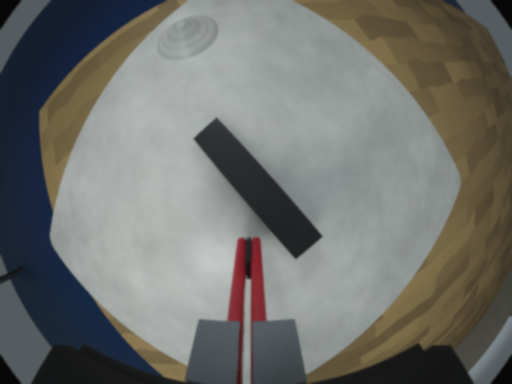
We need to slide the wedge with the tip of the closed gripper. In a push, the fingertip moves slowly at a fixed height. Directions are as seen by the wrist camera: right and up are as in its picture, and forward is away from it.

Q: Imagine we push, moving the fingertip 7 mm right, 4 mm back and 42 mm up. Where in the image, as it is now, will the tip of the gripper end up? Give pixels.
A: (258, 186)

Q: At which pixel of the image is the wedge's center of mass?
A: (267, 199)

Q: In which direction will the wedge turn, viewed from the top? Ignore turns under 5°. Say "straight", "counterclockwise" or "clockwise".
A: clockwise

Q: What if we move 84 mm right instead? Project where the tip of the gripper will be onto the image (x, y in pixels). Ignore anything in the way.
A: (356, 240)

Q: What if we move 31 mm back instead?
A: (247, 260)

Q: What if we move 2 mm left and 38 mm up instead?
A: (245, 192)

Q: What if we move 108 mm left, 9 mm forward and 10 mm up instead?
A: (128, 223)
